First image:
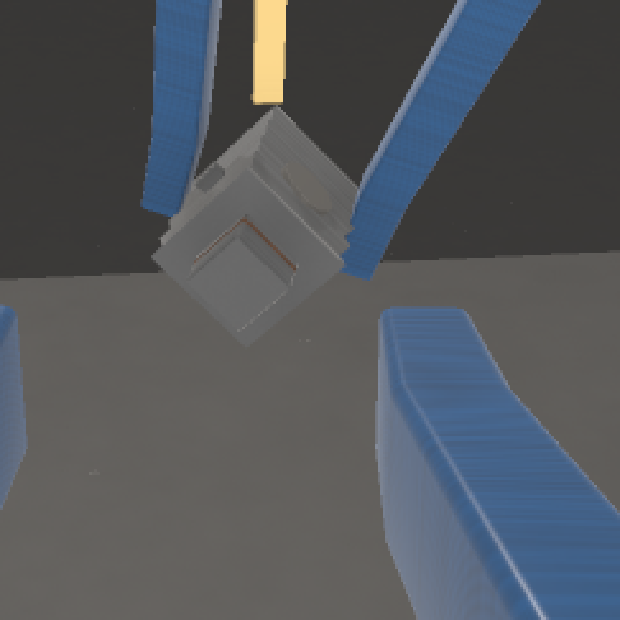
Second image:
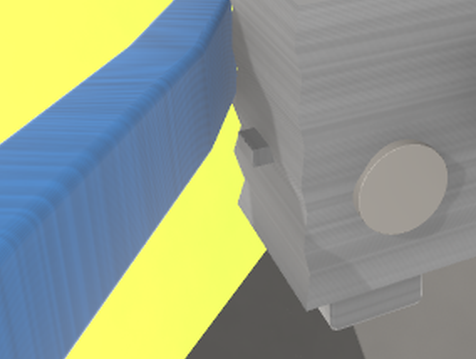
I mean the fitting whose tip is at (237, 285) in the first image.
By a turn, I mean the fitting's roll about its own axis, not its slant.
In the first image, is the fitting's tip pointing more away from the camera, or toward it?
toward
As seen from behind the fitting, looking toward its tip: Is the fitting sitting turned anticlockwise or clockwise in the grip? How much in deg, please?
28.9° anticlockwise
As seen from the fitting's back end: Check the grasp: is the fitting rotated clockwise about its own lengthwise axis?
no
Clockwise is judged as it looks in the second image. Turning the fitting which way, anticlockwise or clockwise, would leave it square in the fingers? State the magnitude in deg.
28.9° clockwise
